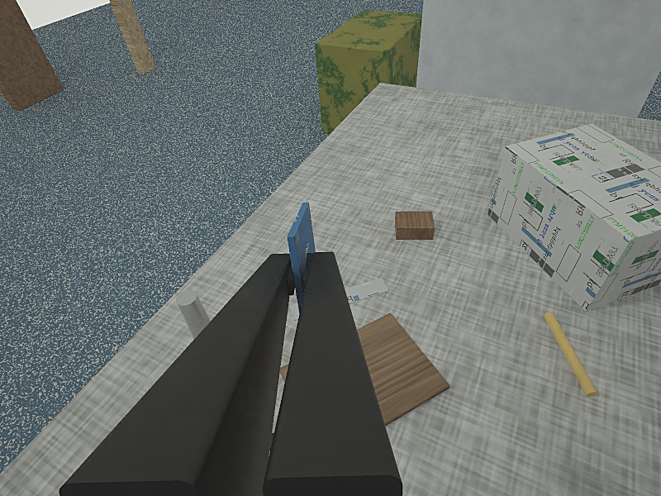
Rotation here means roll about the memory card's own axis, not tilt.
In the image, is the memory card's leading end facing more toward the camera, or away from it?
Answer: Away
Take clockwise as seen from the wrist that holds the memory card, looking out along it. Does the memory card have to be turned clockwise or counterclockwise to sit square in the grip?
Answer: Clockwise
